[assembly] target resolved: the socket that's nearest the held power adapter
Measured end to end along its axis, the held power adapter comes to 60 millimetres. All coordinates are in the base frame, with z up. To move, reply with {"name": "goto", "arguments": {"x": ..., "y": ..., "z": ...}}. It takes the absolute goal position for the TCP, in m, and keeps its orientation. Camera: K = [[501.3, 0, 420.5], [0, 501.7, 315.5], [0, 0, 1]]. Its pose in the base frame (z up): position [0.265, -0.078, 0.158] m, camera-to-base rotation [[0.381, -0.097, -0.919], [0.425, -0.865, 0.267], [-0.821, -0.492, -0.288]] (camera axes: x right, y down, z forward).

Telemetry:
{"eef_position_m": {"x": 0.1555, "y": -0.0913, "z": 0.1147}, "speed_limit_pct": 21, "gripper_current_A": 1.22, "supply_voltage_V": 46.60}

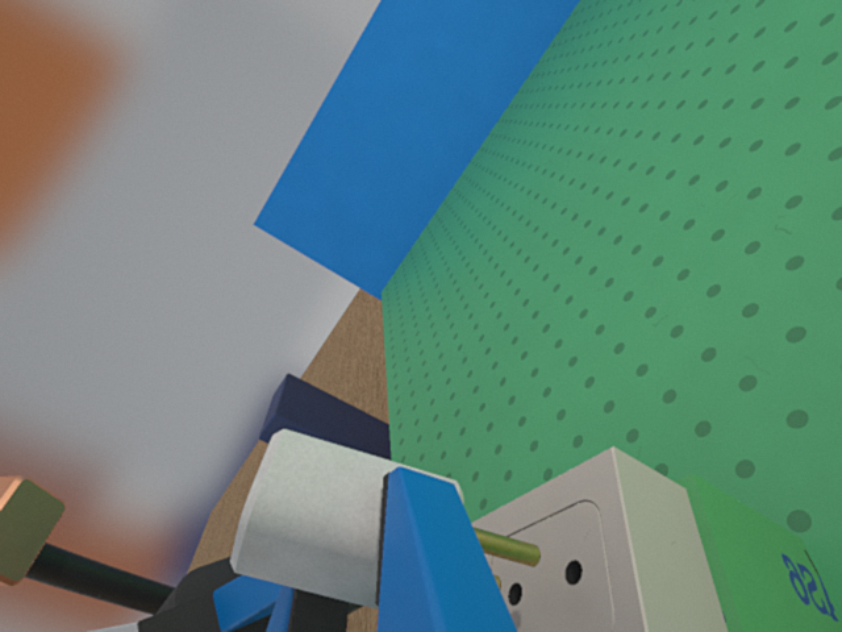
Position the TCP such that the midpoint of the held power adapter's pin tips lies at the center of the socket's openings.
{"name": "goto", "arguments": {"x": 0.1554, "y": -0.0912, "z": 0.1068}}

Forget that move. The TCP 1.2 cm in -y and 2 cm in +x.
{"name": "goto", "arguments": {"x": 0.1755, "y": -0.1033, "z": 0.1147}}
